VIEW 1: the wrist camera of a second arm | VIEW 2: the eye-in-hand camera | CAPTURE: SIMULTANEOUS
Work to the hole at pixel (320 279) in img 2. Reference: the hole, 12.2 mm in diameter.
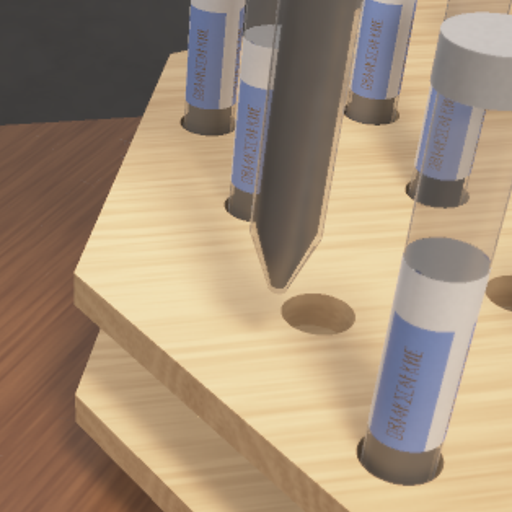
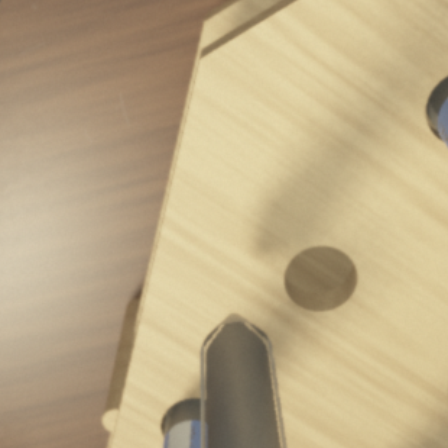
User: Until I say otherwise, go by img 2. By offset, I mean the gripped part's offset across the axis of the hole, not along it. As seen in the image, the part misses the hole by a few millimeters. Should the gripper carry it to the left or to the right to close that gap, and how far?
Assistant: To the right, 14.3 mm
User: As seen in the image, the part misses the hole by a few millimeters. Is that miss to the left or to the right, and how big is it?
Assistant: To the left, 14.3 mm
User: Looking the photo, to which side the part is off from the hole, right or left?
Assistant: Left
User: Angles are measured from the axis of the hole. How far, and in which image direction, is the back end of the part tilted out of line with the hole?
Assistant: 2° to the right
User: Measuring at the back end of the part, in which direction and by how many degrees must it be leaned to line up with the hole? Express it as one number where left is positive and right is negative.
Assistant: +2°
